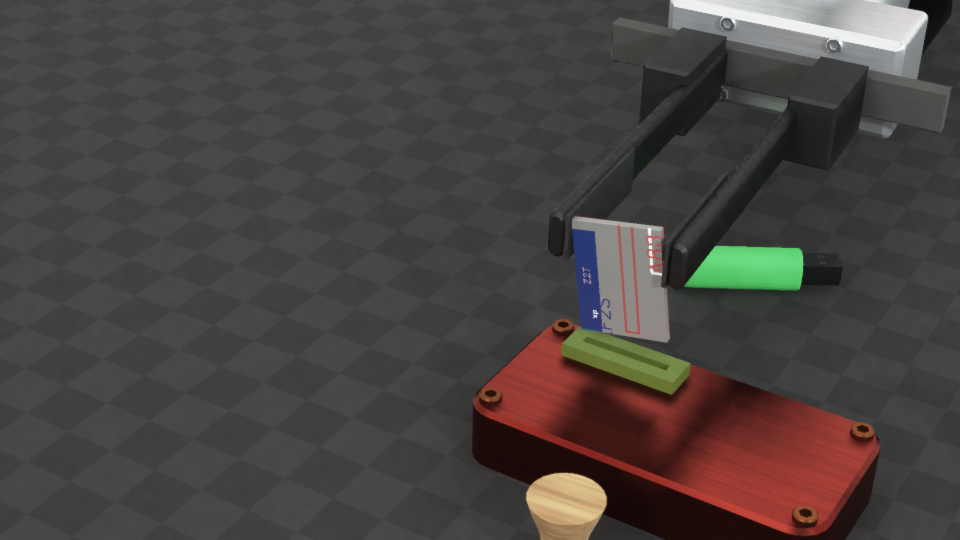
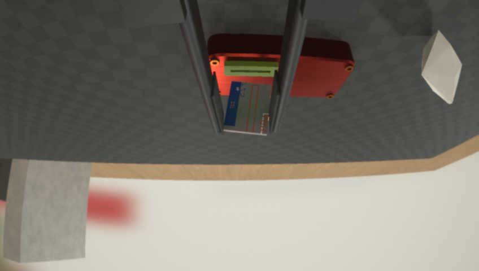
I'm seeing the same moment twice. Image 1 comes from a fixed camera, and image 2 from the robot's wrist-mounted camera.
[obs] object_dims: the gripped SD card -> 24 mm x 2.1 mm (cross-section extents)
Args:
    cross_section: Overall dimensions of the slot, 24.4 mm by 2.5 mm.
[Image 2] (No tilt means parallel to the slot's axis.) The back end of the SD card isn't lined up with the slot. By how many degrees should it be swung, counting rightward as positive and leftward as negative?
+8°

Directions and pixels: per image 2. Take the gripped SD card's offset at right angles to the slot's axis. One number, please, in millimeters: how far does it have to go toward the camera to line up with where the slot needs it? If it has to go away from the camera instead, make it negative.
+2.3 mm

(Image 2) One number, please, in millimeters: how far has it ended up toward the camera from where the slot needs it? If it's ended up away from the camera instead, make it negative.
-2.3 mm

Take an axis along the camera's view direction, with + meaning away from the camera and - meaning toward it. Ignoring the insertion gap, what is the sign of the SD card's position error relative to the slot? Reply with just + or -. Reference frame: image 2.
+

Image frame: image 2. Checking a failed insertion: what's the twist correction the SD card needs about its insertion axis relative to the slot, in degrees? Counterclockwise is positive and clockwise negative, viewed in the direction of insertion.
-4°

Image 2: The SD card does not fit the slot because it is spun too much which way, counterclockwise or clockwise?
counterclockwise
